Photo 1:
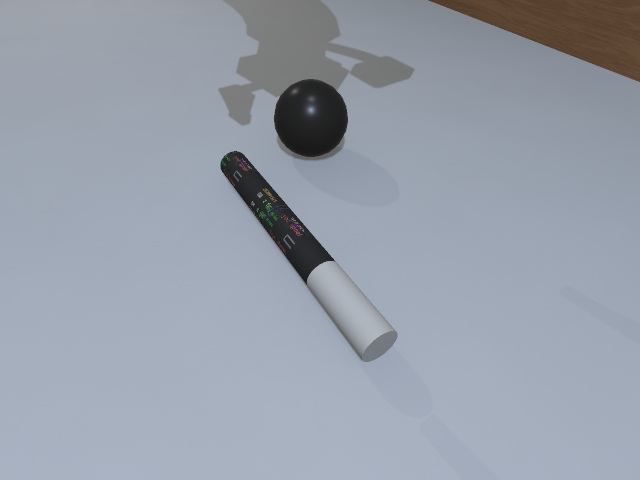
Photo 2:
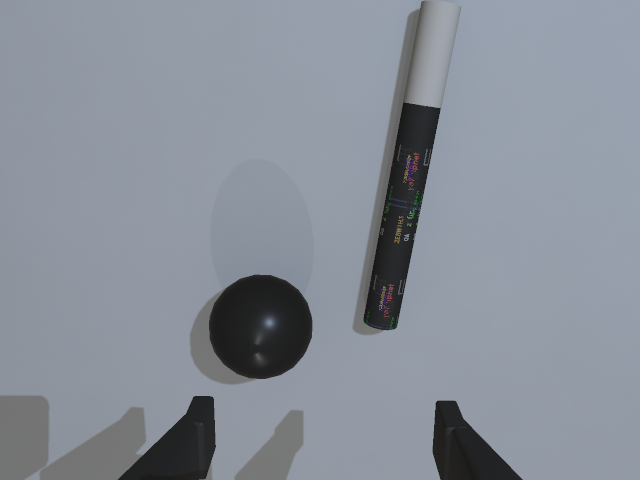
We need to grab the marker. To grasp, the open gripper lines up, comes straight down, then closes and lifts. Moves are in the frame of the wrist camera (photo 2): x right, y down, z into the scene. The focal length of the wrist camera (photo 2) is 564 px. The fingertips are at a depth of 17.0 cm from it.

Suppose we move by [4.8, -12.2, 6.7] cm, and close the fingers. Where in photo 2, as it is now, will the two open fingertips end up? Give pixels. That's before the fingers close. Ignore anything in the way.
[359, 82] and [516, 83]

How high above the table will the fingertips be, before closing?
0.6 cm

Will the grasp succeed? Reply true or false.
true
